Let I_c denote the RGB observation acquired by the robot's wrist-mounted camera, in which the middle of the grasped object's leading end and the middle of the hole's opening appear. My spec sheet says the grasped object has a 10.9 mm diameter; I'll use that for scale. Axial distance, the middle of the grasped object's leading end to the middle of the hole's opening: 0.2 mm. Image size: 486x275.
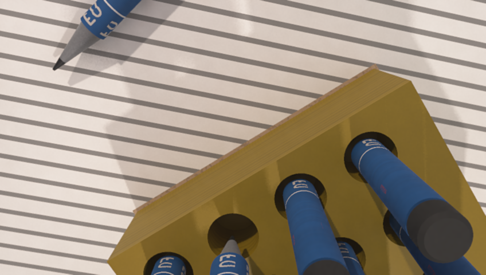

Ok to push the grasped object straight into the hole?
Yes. It's lined up and straight, so guide it straight in.
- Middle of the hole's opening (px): [233, 237]
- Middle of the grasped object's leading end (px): [232, 237]
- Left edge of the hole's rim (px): [207, 235]
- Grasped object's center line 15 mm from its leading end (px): [230, 258]
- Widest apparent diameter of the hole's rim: 52 px
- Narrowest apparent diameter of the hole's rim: 48 px
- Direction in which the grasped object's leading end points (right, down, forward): [0.01, -0.22, 0.98]
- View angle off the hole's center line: 25 deg
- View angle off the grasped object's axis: 25 deg
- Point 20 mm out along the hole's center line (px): [230, 267]
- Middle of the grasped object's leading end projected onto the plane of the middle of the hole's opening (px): [232, 236]
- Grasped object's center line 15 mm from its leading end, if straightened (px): [230, 258]
